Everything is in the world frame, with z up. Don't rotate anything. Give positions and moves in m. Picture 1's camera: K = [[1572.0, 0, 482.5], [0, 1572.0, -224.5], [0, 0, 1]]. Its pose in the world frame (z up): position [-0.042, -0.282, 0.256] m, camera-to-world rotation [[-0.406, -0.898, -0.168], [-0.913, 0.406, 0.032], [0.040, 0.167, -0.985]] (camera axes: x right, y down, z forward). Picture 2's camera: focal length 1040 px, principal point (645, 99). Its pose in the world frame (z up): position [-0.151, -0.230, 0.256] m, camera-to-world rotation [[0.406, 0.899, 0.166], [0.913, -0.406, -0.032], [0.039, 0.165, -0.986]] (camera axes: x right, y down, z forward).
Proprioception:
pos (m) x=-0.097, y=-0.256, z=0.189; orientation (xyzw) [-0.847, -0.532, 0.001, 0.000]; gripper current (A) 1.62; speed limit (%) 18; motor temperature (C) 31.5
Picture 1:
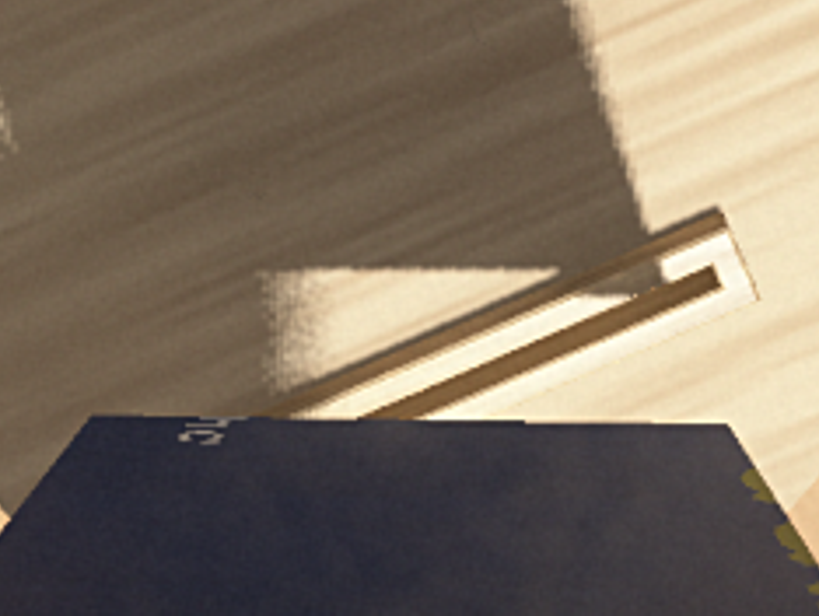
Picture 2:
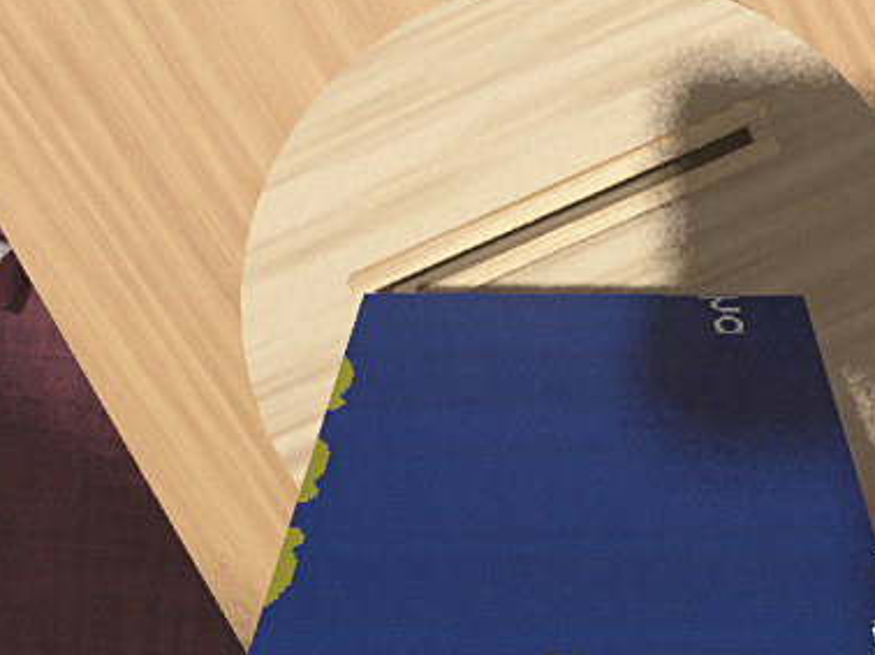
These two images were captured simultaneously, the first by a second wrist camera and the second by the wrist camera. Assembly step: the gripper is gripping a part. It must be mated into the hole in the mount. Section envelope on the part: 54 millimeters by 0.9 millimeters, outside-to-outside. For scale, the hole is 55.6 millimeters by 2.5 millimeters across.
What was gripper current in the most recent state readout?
1.62 A
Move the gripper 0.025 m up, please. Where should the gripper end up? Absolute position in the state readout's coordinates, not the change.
x=-0.097, y=-0.256, z=0.214
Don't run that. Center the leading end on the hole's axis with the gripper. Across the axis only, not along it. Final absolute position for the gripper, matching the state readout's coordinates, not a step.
x=-0.104, y=-0.257, z=0.189
